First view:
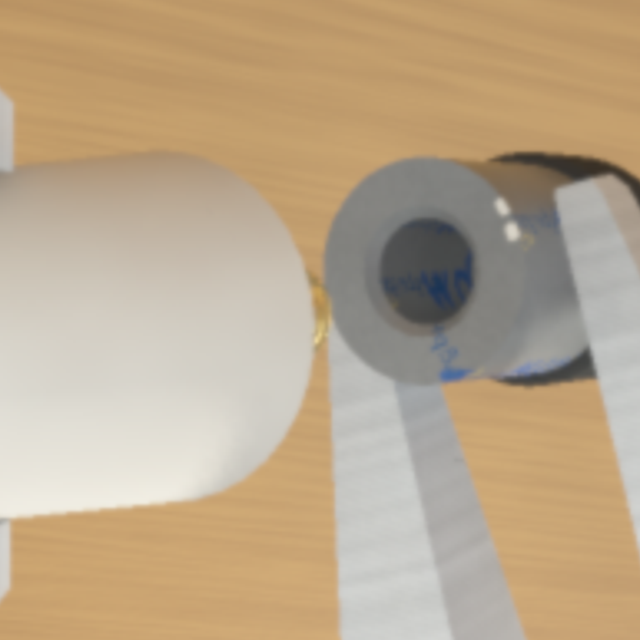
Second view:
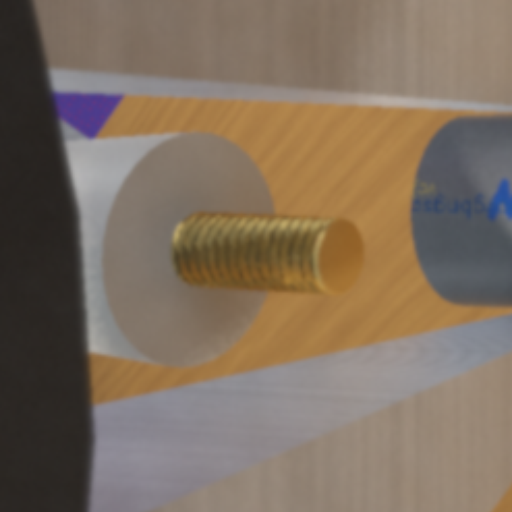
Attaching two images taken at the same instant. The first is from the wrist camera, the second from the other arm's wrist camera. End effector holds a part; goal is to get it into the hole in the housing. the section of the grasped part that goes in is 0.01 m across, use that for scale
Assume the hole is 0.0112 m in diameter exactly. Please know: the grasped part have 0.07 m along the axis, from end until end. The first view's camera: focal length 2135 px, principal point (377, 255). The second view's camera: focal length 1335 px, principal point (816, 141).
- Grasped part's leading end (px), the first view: (289, 312)
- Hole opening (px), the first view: (421, 271)
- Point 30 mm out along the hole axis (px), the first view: (261, 274)
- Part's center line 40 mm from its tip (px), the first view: (38, 338)
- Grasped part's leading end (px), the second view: (341, 256)
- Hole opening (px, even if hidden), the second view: (469, 210)
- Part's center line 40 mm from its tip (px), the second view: (91, 243)
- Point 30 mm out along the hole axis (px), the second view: (273, 208)
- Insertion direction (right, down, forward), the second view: [0.94, -0.01, -0.33]
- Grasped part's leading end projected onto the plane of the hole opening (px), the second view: (458, 259)
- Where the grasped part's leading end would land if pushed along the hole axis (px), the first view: (378, 308)

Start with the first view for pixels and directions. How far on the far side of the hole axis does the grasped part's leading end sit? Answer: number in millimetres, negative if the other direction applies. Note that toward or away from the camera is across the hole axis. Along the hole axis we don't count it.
5.2

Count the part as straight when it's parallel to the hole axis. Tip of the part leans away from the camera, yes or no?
Yes

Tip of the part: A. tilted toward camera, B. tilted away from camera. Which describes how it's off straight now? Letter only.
B

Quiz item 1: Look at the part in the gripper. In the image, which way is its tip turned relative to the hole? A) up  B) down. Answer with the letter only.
A

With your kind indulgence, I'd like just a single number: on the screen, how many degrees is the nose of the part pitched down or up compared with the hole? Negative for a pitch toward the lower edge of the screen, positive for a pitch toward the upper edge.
+2°
